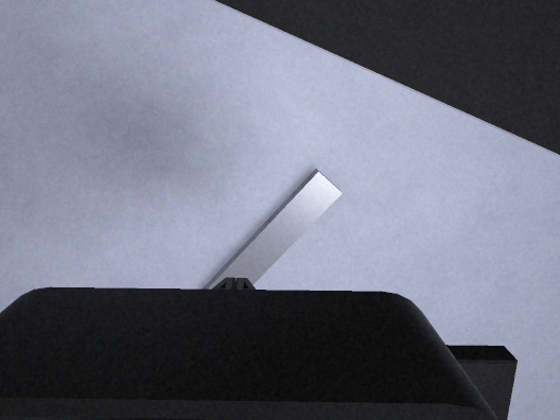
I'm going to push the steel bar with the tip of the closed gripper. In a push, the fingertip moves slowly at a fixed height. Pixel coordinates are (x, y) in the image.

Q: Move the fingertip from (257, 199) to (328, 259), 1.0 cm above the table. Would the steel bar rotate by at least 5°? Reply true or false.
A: true
